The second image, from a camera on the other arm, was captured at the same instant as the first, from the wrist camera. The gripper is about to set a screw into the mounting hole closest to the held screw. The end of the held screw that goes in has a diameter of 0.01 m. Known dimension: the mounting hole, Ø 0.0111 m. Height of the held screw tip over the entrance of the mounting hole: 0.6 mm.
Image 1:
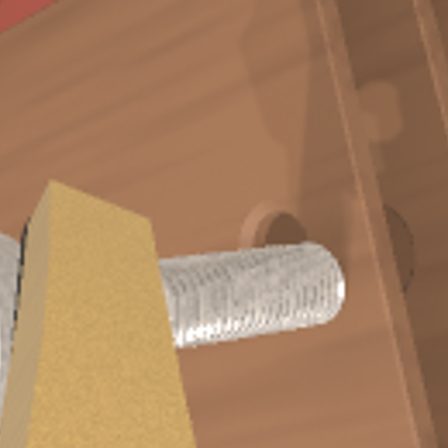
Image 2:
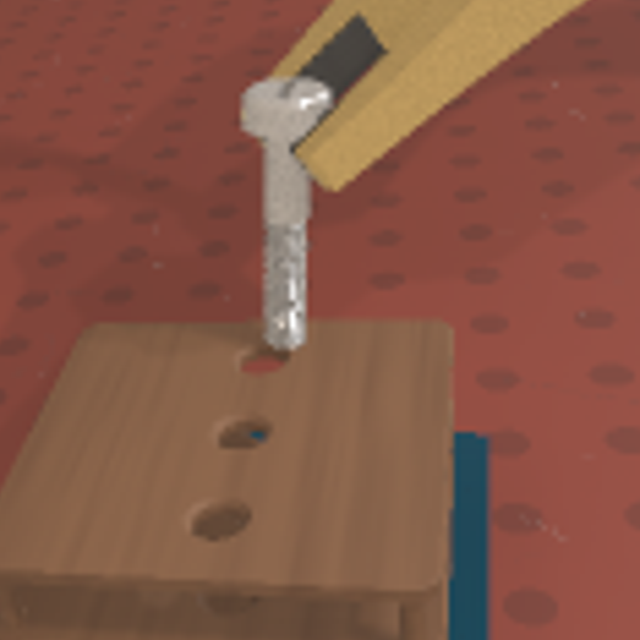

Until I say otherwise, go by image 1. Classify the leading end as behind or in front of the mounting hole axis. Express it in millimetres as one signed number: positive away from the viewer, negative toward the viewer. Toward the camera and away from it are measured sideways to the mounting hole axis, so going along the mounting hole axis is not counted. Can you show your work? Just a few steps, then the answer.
Image 1: leading end at (315, 282), mounting hole at (273, 254)
Image 2: leading end at (286, 339), mounting hole at (261, 358)
Let g be the gap along the axis, d the offset away from image 1's camera, and s the offset downward in image 1
s ≈ 3.7 mm
In image 1 it looks -5.2 mm out along the axis: 0.72 g + 0.69 d - 0.01 s = -5.2
In image 2 it looks 3.8 mm out along the axis: 0.85 g - 0.49 d - 0.2 s = 3.8
Solving: g = 0.6 mm, d = -8.2 mm
Final answer: -8.2

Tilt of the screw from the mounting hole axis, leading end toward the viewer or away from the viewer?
Away
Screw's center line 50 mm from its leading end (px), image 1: (19, 324)
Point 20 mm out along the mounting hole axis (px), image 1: (159, 256)
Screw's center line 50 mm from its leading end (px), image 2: (286, 140)
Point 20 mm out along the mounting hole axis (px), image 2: (253, 285)
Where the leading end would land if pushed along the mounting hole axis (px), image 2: (286, 342)
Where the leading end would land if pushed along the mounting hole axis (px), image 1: (319, 282)

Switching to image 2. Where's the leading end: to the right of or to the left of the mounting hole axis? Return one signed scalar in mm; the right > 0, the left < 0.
6.3

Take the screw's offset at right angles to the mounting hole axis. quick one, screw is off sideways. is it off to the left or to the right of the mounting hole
to the right
